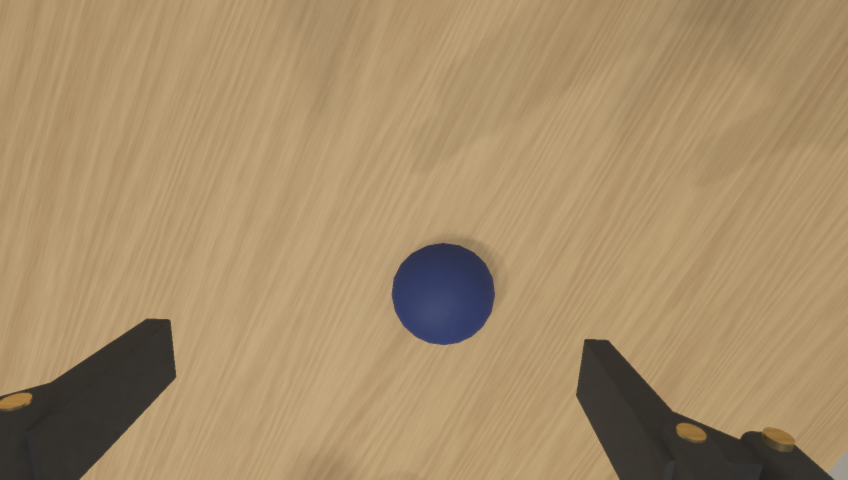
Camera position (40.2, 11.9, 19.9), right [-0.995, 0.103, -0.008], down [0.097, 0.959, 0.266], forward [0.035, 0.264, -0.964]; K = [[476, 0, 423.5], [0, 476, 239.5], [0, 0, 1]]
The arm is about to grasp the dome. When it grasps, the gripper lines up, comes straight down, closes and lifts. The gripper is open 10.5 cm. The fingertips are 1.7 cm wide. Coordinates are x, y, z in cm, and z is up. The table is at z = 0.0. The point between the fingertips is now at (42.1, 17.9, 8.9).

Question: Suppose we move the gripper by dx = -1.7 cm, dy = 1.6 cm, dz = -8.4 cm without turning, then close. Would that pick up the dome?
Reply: Yes.

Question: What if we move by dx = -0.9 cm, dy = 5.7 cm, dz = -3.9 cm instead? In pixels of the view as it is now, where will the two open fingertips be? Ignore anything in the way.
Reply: (290, 433) and (574, 446)

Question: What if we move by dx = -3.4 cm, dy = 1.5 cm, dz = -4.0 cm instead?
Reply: (340, 323) and (644, 337)
